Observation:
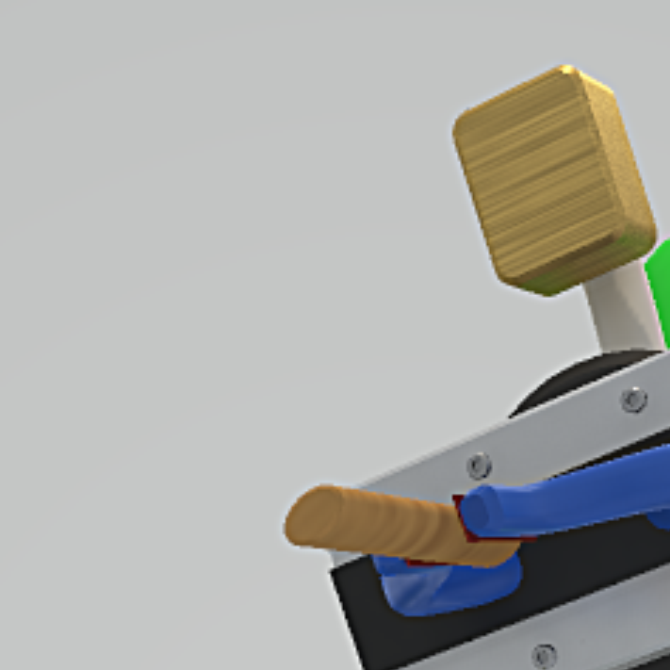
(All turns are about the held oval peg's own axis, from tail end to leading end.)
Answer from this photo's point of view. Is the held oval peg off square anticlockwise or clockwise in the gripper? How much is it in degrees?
19 degrees anticlockwise
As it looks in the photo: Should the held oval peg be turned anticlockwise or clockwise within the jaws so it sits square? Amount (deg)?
19 degrees clockwise
